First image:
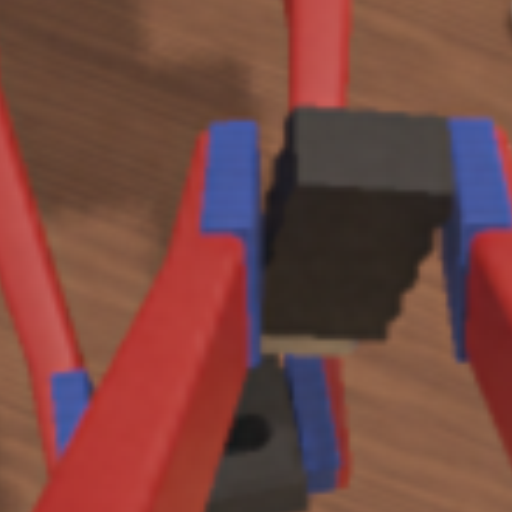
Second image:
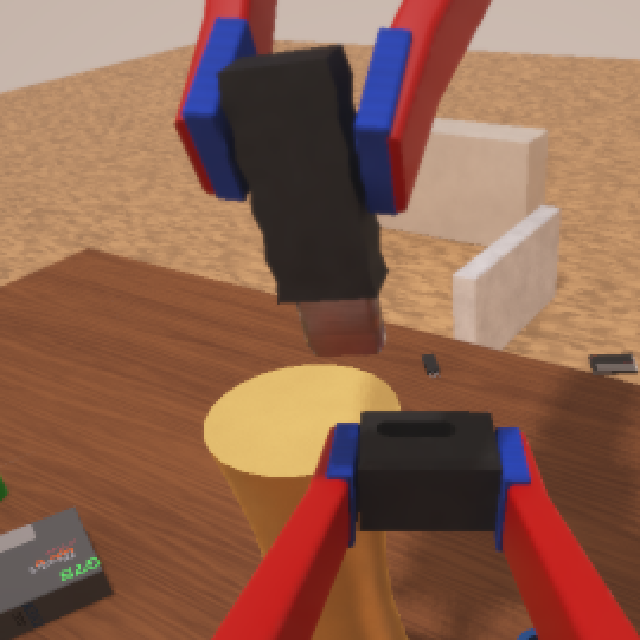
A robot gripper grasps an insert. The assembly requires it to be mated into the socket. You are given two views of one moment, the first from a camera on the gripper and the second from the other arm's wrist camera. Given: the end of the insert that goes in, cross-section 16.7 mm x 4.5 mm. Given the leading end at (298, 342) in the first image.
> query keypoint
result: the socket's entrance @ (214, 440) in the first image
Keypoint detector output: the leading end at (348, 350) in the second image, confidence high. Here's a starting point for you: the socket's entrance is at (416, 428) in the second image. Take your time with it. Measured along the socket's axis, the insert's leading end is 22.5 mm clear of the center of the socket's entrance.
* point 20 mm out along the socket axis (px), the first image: (205, 398)
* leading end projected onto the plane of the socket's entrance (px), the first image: (301, 394)
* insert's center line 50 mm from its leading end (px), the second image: (287, 87)
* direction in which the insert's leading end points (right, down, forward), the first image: [-0.17, 0.49, 0.85]

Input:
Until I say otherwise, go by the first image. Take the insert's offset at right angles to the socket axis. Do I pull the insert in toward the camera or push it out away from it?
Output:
Pull it in toward the camera, 5 mm.

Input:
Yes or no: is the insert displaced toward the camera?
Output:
No
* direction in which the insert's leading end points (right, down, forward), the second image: [0.15, 0.78, 0.61]

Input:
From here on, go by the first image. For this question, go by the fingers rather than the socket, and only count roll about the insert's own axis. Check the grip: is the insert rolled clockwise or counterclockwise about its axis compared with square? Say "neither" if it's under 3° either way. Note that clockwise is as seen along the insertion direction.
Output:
neither
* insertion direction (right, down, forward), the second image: [-0.03, 0.80, 0.60]

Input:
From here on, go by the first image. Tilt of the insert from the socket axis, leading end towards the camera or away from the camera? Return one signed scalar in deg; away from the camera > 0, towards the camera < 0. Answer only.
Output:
-1.4

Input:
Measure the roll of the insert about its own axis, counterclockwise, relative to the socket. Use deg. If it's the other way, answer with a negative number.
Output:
-11.5
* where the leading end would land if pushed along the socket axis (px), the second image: (350, 439)
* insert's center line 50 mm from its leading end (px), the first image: (367, 168)

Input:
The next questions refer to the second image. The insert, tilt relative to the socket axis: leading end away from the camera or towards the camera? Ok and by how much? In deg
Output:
away, 0.7°
